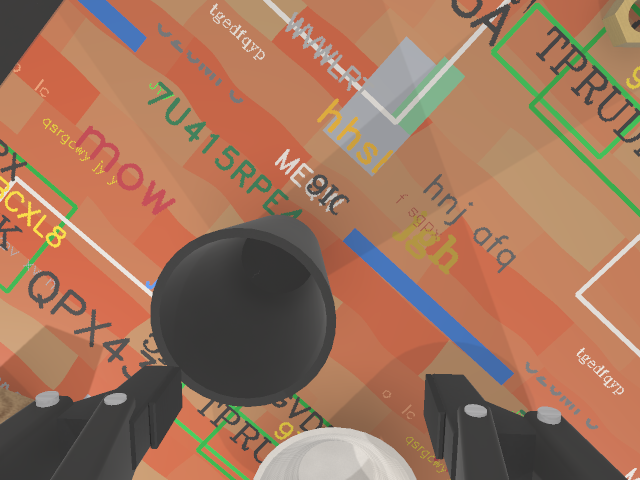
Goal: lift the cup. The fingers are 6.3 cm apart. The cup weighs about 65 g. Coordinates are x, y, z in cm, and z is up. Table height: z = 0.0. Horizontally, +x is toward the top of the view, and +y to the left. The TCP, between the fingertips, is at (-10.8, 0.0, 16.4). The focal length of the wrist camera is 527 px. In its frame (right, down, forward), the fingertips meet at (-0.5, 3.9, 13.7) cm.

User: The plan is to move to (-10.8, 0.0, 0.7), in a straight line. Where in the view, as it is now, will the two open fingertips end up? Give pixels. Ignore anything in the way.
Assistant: (268, 257) and (382, 259)

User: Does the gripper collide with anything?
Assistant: Yes.

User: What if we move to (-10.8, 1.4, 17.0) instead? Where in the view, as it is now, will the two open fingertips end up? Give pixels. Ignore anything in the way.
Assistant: (123, 395) and (373, 403)

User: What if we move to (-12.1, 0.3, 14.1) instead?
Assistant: (198, 391) and (401, 398)

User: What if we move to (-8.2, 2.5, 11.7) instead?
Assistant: (148, 252) and (332, 256)

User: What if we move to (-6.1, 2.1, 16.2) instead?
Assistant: (94, 211) and (345, 215)

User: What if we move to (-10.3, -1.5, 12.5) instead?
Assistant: (262, 320) and (453, 324)

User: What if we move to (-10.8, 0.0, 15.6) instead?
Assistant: (191, 373) and (419, 379)

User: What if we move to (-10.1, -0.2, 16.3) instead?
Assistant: (192, 362) and (435, 369)

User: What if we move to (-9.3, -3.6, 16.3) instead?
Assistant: (319, 335) and (570, 342)
